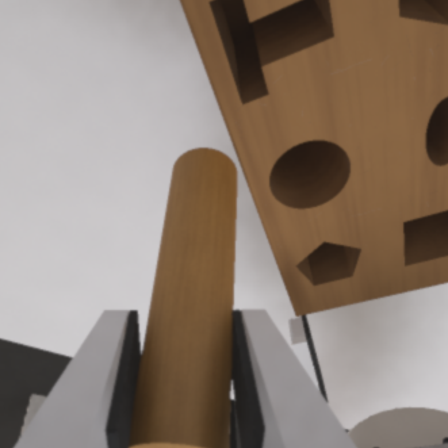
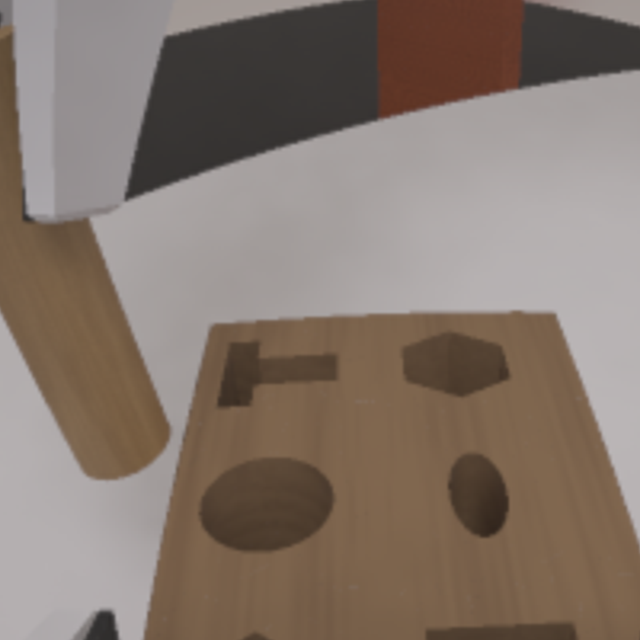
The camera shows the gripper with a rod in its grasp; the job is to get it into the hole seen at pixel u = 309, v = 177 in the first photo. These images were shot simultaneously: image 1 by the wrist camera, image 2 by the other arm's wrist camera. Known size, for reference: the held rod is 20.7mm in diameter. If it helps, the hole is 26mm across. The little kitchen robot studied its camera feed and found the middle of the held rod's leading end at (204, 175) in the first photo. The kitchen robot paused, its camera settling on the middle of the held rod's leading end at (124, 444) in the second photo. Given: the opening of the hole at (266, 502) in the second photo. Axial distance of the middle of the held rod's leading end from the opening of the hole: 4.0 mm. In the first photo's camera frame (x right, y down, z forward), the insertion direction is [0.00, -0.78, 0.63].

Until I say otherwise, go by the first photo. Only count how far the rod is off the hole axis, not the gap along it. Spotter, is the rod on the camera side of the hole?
Yes
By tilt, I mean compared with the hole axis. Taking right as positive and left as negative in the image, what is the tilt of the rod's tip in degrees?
5.3°
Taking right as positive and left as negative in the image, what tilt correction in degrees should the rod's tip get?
-5.3°
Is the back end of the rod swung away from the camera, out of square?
Yes
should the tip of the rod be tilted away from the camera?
yes
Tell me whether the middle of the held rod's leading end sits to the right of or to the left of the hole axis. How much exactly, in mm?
Left, 32.4 mm
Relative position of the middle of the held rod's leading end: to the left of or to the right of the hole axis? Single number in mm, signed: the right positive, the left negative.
-32.4
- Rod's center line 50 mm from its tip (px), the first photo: (191, 308)
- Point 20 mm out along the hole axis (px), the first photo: (320, 216)
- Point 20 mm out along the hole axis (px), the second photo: (251, 419)
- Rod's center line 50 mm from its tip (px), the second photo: (31, 237)
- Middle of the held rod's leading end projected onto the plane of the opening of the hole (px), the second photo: (128, 458)
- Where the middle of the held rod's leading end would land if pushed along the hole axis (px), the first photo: (204, 168)
